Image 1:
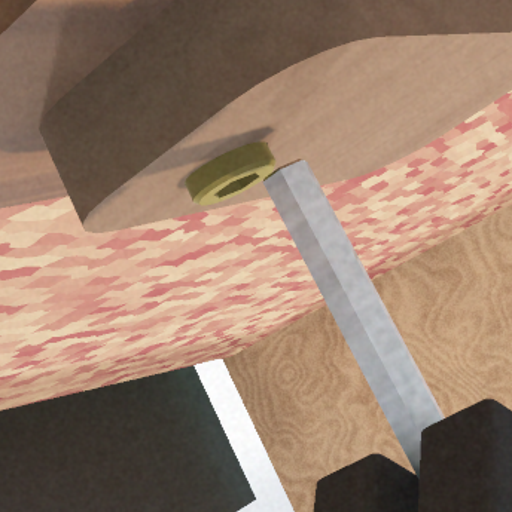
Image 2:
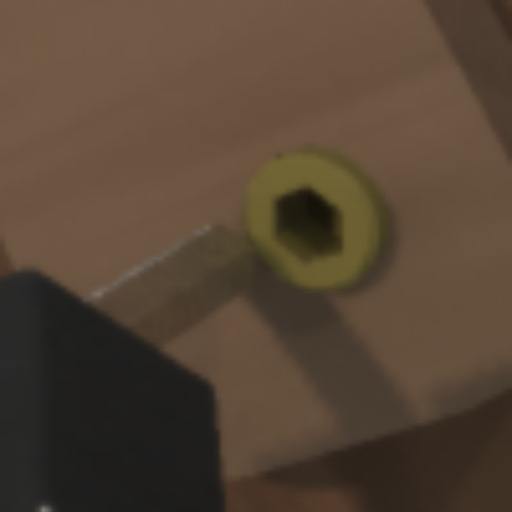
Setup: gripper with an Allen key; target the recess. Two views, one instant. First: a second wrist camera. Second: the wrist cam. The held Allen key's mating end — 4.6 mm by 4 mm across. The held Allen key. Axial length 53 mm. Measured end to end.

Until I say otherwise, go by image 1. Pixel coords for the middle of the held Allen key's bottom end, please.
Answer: x=283, y=169

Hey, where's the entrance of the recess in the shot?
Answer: x=236, y=185

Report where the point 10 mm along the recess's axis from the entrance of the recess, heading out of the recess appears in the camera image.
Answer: x=287, y=286

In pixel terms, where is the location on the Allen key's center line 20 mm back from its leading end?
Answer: x=395, y=380

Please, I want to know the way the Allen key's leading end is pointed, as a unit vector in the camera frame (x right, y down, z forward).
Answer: [-0.47, -0.86, 0.23]

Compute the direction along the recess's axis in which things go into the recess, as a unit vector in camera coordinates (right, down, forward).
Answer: [-0.45, -0.86, 0.25]

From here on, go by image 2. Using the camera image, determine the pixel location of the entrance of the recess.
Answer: x=307, y=225

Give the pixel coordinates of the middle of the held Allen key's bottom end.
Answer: x=224, y=259

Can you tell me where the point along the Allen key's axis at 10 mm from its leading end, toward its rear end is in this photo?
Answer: x=150, y=306

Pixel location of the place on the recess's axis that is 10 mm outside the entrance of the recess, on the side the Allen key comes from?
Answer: x=240, y=275

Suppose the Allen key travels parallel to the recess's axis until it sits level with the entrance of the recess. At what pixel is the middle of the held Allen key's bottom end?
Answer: x=232, y=253

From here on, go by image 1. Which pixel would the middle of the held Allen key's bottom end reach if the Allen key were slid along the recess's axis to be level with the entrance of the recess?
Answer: x=277, y=157

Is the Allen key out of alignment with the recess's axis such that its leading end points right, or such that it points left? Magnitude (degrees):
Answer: left, 1°

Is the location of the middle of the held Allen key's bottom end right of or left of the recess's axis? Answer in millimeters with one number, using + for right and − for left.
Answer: 4.3

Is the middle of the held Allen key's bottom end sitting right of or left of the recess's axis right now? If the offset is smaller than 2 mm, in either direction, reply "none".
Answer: right

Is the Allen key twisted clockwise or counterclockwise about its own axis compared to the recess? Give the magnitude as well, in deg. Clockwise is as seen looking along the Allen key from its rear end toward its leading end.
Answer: counterclockwise, 3°

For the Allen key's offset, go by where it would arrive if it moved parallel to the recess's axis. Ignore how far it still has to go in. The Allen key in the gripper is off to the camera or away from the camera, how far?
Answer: To the camera, 3.1 mm.

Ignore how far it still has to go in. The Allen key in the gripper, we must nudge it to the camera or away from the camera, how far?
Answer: Away from the camera, 3.1 mm.

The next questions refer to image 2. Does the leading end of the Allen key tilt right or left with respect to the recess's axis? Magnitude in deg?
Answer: right, 1°
